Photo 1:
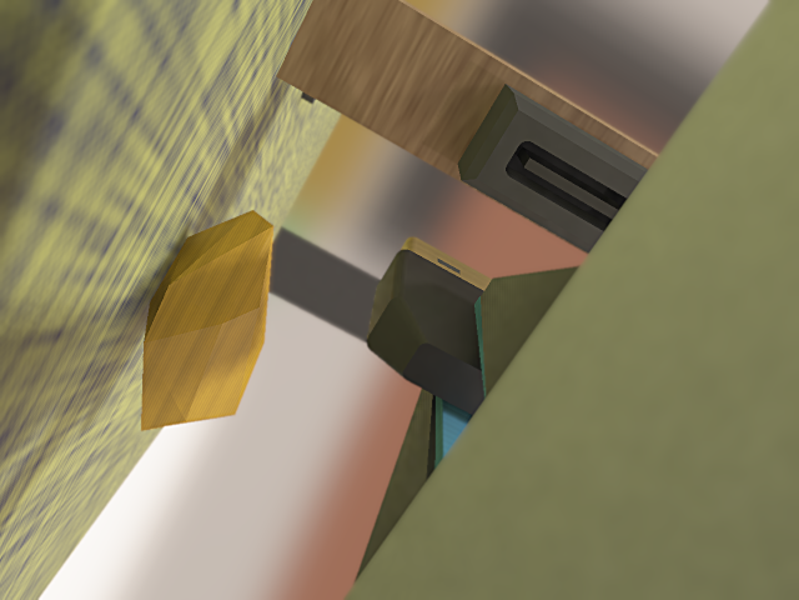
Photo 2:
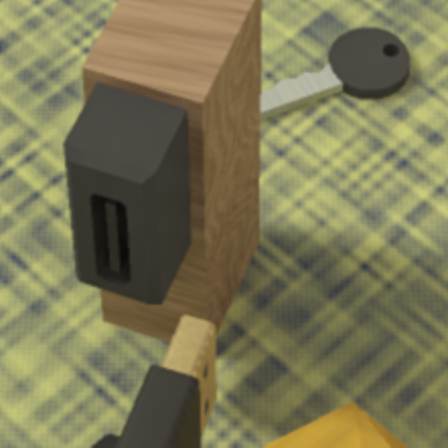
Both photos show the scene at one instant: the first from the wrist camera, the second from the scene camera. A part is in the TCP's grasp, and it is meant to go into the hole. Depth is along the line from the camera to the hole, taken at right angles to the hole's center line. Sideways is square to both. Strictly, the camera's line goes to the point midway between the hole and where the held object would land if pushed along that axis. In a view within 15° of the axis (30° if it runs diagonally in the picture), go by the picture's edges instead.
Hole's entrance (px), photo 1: (577, 193)
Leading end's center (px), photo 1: (467, 285)
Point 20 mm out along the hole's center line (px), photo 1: (601, 224)
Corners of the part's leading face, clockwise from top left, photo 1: (409, 233), (543, 306), (523, 335), (391, 264)
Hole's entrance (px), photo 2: (111, 241)
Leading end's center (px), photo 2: (199, 358)
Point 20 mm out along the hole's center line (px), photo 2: (66, 329)
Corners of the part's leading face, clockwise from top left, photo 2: (181, 312), (216, 322), (217, 401), (184, 392)
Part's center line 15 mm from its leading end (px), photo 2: (171, 428)
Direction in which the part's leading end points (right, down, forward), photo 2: [0.31, -0.67, 0.67]
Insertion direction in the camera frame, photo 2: [0.35, -0.66, 0.66]
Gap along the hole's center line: 11.1 mm
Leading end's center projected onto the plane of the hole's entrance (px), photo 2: (222, 309)
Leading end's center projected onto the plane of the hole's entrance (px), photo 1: (464, 264)
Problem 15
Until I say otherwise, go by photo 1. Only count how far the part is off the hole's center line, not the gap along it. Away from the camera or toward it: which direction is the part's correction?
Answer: Toward the camera.
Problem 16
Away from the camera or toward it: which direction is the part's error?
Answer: Away from the camera.
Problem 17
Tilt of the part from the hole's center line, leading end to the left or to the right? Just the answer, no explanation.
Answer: Right
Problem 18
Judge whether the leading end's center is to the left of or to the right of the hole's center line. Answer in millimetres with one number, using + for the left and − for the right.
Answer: 23.8
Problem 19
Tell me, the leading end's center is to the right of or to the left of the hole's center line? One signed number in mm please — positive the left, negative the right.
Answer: 23.8
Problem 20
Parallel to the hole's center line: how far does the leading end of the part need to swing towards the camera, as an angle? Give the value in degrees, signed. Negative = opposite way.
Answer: -1
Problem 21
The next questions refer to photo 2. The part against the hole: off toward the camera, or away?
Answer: away
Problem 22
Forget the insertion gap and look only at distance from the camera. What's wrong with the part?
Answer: Too far from the camera.
